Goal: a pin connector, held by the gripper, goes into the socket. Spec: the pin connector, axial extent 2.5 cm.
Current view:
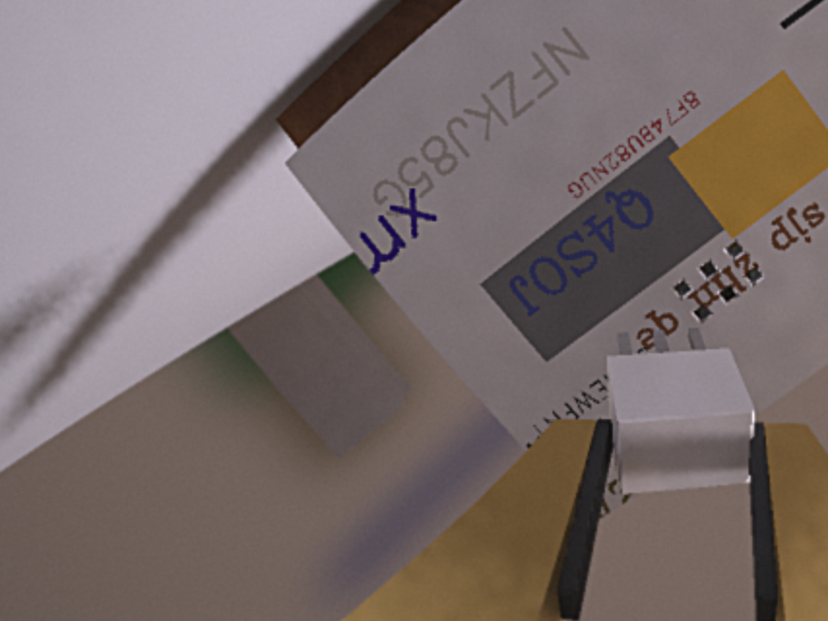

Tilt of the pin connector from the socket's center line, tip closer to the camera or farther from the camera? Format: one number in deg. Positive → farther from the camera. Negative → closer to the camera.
-9.4
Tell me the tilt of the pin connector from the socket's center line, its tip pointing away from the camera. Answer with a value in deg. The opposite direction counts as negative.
-9.4
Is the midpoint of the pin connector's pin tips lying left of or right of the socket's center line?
Left
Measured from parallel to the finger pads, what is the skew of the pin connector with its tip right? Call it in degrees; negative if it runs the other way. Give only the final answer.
-11.2
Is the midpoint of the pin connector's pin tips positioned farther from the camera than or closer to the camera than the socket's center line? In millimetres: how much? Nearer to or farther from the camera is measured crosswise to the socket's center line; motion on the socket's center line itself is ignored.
Farther, 6.4 mm
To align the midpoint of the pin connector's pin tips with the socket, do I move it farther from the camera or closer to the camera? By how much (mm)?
Closer, 6.4 mm
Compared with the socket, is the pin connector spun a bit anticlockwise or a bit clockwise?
clockwise
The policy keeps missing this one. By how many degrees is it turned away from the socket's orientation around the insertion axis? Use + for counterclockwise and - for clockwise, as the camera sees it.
-37.6°
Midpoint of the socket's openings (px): (718, 282)
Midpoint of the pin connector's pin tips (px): (658, 350)
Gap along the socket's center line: 11.5 mm
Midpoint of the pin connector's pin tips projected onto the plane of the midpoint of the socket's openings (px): (659, 324)
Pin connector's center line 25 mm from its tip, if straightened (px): (654, 426)
